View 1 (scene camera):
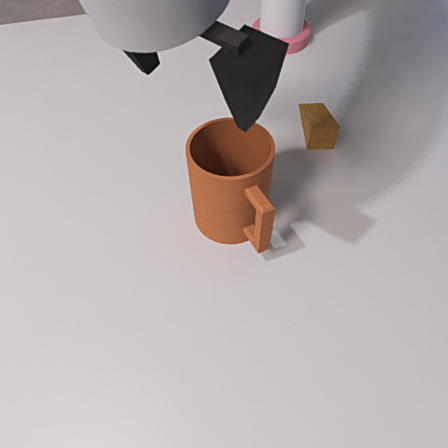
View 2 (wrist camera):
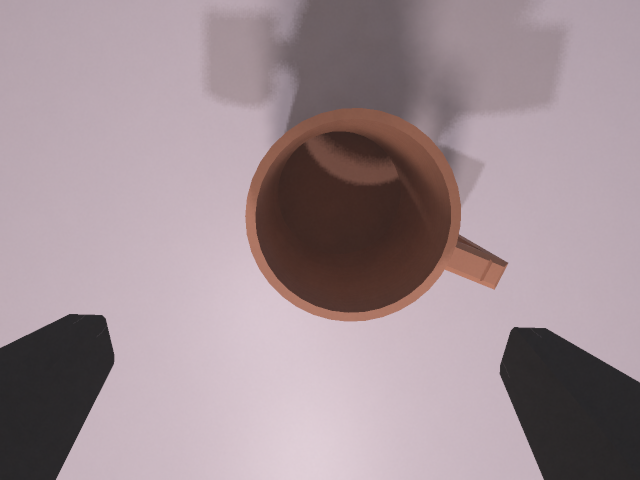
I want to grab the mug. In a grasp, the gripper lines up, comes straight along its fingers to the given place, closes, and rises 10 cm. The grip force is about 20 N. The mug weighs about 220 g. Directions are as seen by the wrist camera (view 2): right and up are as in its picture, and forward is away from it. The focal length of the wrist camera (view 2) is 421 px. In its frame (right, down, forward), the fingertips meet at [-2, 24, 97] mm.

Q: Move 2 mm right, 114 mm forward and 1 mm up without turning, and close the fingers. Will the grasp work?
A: No

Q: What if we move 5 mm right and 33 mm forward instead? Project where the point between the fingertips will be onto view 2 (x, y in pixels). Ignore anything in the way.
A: [329, 316]

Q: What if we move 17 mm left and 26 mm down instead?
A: [233, 456]
